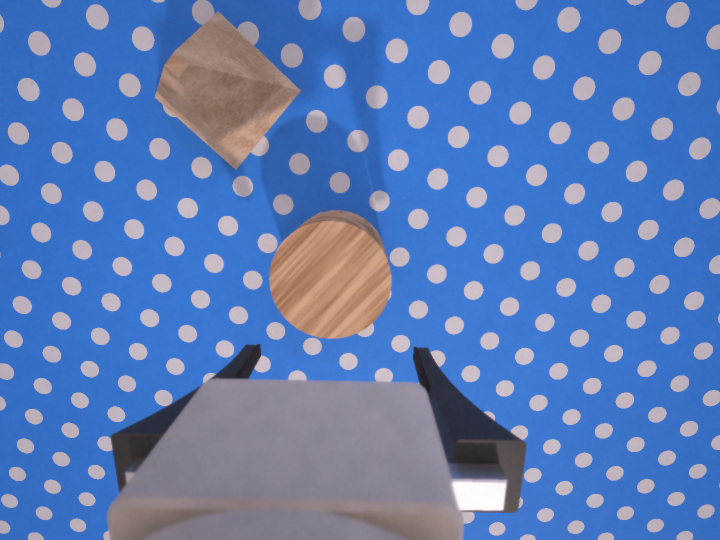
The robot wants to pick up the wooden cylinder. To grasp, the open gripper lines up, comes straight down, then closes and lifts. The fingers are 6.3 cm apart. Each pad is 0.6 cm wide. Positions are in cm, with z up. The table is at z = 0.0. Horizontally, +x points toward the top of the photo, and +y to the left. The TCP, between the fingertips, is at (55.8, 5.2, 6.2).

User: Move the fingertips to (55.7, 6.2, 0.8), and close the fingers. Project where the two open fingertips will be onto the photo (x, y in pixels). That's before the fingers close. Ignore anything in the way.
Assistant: (267, 309) and (383, 311)

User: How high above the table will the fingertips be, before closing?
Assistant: 0.8 cm

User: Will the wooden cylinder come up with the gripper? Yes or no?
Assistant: No
